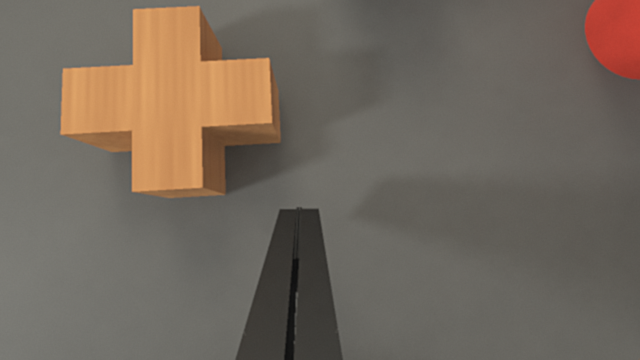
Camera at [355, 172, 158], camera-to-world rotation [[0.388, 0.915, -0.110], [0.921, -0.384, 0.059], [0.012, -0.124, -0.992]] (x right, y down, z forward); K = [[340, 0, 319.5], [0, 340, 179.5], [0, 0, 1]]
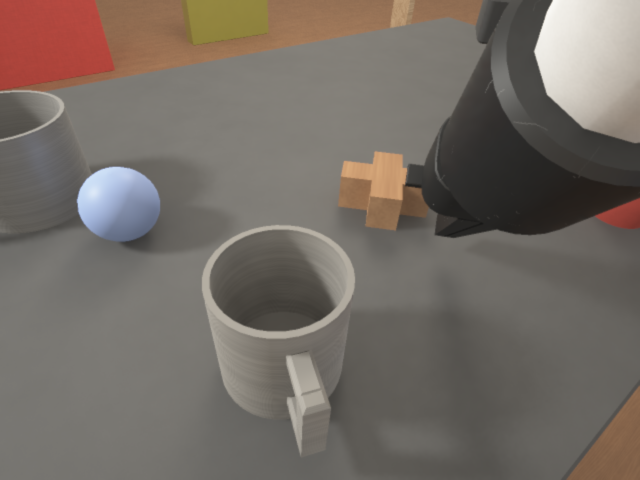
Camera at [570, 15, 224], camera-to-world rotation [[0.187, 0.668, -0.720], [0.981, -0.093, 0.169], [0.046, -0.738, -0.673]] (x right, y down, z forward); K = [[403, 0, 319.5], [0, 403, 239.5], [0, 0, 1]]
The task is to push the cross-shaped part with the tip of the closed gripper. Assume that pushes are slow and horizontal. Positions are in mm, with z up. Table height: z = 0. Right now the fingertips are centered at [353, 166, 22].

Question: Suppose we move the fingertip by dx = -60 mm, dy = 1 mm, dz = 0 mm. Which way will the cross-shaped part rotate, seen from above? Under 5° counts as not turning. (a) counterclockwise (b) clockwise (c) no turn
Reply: a

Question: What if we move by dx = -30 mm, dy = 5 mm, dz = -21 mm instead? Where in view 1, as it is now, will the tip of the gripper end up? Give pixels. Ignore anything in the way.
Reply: [288, 159]
